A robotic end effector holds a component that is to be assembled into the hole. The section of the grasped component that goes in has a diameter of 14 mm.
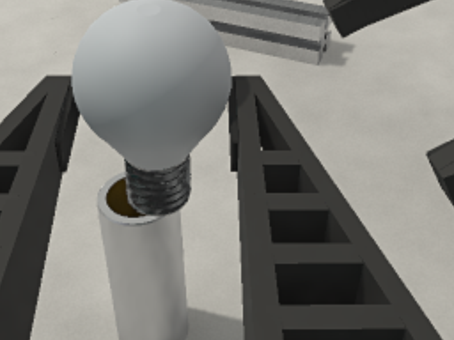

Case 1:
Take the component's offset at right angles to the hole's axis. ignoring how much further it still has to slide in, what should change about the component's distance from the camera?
make it farther
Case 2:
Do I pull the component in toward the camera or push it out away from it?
Push it out away from the camera, 14.2 mm.
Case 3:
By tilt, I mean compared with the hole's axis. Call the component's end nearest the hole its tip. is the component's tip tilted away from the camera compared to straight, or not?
yes
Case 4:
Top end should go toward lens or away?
away
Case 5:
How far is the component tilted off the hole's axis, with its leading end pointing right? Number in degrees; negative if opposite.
-1
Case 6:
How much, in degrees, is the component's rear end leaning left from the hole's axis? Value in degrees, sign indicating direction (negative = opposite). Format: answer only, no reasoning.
-1
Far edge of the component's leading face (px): (156, 172)
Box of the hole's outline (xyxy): [105, 173, 169, 217]
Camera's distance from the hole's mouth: 16.9 cm
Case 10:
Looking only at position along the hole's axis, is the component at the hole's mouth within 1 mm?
No
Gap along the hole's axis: 12.4 mm
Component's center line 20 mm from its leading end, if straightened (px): (152, 120)
